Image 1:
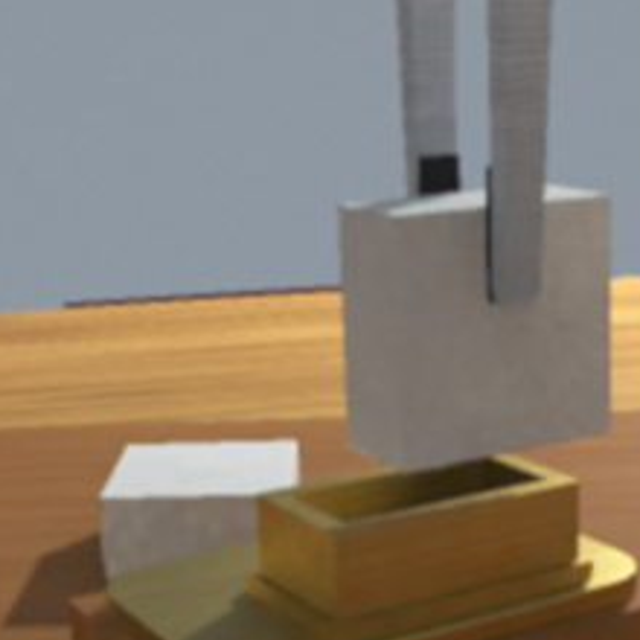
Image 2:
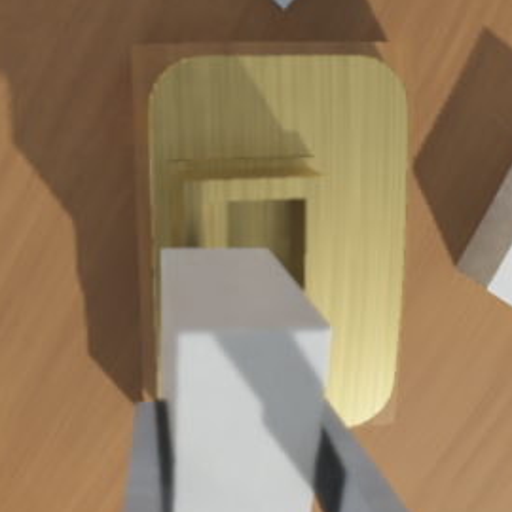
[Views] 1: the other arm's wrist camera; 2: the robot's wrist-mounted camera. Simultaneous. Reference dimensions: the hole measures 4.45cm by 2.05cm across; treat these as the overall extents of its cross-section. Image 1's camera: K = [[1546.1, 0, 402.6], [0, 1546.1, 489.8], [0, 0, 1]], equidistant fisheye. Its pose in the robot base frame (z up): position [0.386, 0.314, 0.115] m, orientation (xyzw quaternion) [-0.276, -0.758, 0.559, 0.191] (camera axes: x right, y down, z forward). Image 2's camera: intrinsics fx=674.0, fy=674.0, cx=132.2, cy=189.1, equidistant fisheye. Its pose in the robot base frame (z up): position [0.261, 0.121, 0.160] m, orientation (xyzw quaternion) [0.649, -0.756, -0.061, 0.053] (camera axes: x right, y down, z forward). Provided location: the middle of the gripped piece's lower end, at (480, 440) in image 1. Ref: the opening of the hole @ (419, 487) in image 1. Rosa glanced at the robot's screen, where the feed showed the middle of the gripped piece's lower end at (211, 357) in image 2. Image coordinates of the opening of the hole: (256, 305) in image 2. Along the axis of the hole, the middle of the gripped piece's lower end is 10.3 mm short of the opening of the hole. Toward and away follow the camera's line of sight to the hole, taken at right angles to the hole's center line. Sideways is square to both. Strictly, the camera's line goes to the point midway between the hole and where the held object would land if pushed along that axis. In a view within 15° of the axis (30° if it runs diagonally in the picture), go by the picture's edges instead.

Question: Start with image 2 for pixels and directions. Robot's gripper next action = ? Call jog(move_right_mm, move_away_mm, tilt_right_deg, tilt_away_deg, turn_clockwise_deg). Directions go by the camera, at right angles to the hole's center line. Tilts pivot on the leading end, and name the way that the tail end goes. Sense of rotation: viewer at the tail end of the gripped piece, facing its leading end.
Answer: jog(12.2, -2.4, 0, 1, -2)
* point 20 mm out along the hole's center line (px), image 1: (417, 382)
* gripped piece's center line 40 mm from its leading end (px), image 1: (476, 220)
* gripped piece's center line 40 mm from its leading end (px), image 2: (241, 465)
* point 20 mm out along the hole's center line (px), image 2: (275, 342)
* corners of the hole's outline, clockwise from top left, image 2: (205, 201), (306, 197), (300, 397), (207, 404)
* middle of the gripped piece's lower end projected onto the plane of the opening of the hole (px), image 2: (205, 337)
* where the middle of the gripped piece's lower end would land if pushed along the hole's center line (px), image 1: (480, 494)
